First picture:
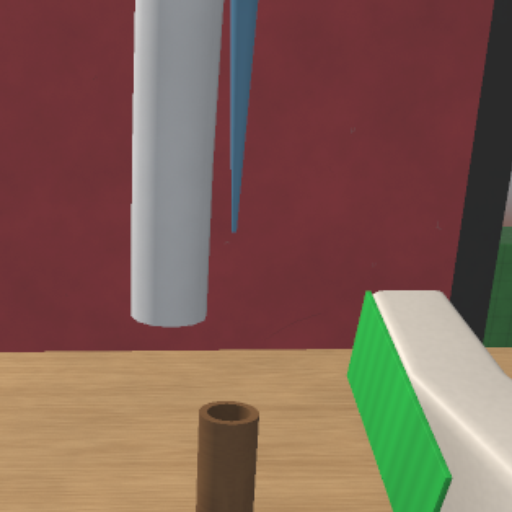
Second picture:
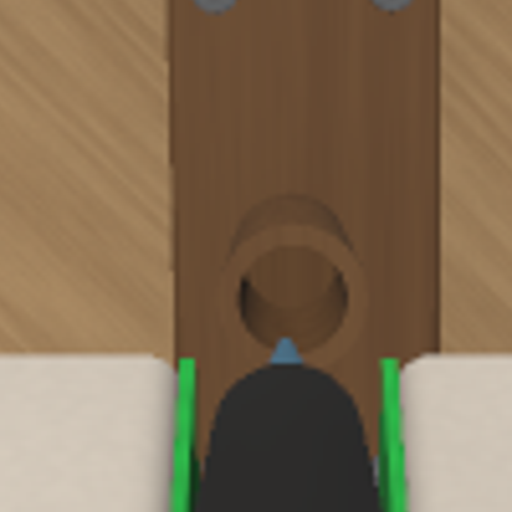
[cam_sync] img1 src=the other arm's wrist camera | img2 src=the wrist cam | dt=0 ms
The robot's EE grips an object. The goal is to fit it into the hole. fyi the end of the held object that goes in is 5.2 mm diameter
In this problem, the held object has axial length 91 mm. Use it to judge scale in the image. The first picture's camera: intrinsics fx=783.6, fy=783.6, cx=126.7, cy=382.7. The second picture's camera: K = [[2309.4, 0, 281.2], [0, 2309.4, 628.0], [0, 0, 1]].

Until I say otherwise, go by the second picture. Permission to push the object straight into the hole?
Yes. It's lined up and straight, so slide it straight in.
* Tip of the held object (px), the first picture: (233, 232)
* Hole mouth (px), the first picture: (229, 412)
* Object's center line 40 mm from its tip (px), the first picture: (243, 15)
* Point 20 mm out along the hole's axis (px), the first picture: (233, 325)
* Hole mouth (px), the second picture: (292, 299)
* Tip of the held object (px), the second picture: (285, 345)
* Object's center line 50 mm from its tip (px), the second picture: (287, 452)
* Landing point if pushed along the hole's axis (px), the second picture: (285, 295)
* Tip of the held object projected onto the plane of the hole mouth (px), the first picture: (225, 412)
